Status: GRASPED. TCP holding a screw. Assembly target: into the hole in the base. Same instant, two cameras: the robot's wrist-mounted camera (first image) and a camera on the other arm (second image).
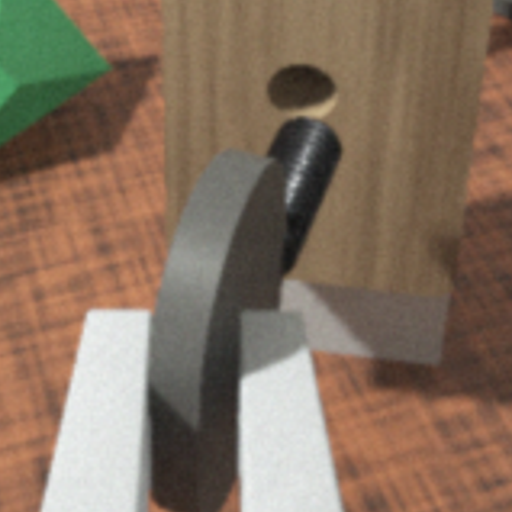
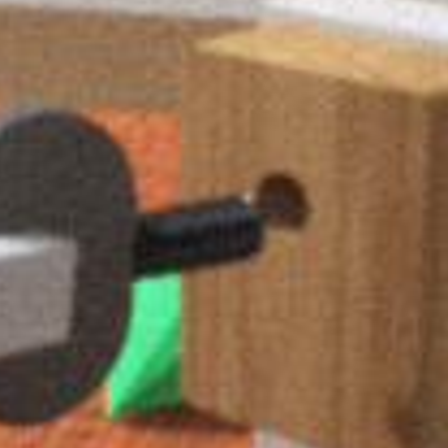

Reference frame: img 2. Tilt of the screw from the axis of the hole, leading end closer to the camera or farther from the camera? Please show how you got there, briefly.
If it were straight, the screw would be seen about 43° from end-on
It's seen about 52° from end-on
Its back end leans 52 - 43 = 9° farther from the camera, so its leading end points closer to the camera
Answer: closer
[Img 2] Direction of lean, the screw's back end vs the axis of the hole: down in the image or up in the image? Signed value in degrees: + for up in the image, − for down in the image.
+8
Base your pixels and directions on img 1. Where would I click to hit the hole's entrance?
(302, 92)
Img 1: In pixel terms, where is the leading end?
(309, 143)
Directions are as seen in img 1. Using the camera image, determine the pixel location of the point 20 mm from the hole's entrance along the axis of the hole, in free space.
(289, 184)
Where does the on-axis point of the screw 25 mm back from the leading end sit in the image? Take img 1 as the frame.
(254, 261)
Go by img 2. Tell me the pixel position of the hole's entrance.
(282, 204)
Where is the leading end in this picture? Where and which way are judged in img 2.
(246, 226)
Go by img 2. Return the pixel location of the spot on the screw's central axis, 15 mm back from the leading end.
(165, 242)
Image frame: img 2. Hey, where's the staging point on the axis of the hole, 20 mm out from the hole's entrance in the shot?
(196, 237)
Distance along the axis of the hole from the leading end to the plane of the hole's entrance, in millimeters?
11.1 mm
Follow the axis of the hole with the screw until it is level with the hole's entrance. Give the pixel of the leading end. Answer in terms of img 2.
(292, 208)
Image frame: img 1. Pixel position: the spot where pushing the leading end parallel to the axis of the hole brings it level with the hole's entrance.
(315, 94)
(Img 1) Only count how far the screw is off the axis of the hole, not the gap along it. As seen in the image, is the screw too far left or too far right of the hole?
Too far right
